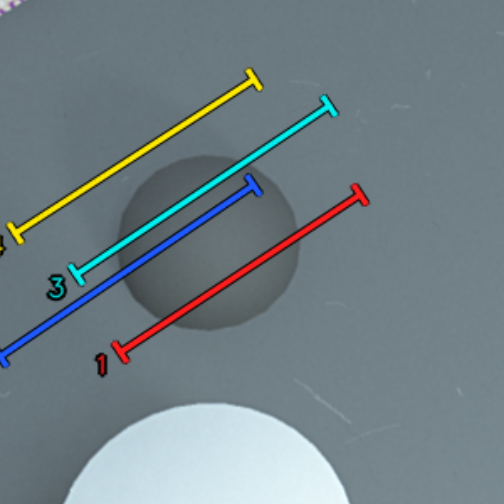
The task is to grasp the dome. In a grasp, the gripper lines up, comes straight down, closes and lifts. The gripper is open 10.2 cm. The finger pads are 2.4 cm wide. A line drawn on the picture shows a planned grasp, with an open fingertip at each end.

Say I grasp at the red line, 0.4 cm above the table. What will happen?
It's held firmly, and lifts cleanly.
